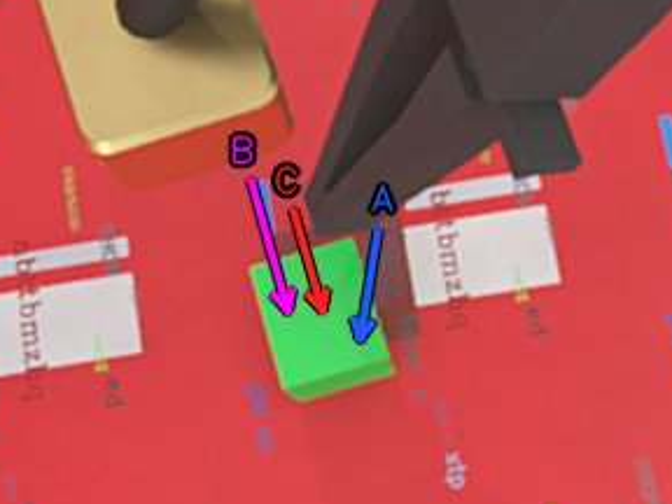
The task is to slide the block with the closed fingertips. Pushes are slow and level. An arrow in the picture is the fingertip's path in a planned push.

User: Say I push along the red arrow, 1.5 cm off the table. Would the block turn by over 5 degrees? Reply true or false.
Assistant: false

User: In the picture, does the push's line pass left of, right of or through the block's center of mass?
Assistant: Through it

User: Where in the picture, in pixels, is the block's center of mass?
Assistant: (325, 322)

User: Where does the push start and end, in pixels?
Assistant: From (293, 211) to (322, 310)
